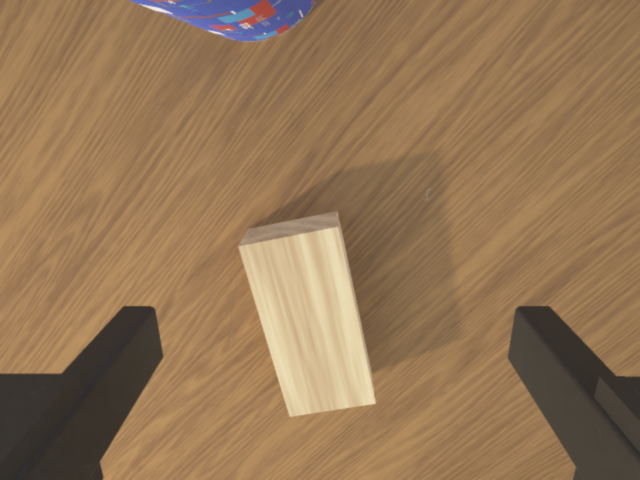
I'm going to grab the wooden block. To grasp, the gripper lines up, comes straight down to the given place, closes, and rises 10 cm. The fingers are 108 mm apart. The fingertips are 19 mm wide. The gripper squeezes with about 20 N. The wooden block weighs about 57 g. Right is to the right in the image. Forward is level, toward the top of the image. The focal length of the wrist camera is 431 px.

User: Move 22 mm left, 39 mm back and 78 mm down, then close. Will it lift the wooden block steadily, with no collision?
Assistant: Yes

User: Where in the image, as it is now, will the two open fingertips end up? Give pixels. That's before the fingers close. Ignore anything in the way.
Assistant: (183, 313) and (394, 313)

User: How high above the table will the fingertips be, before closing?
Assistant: 3 mm
